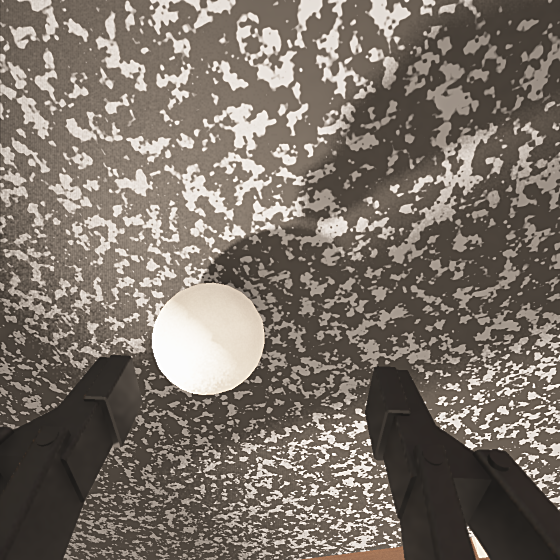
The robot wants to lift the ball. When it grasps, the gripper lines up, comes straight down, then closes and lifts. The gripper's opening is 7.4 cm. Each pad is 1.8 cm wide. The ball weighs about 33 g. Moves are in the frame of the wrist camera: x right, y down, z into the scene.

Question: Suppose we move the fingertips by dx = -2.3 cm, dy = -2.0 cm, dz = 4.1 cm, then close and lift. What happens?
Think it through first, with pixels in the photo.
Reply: Open fingertips: [122, 307] and [292, 314]
Their height above the table: 1.8 cm
Way in: clear.
The fingers overlap it by 2.9 cm from their tips.
Width at the pads: 4.6 cm
Once gripped, the pads press on it about 10° from head-on.
Weight: about 33 g
Center of mass: [210, 337], 1.1 cm horizontally from the middle of where it's gripped
The pads can hold that.
Answer: It's held firmly, and lifts cleanly.

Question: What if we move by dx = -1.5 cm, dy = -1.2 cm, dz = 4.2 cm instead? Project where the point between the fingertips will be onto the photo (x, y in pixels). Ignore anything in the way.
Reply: [226, 328]

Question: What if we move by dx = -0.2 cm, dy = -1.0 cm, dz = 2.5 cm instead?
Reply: [252, 339]

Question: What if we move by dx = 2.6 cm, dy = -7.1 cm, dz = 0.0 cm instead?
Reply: [334, 162]
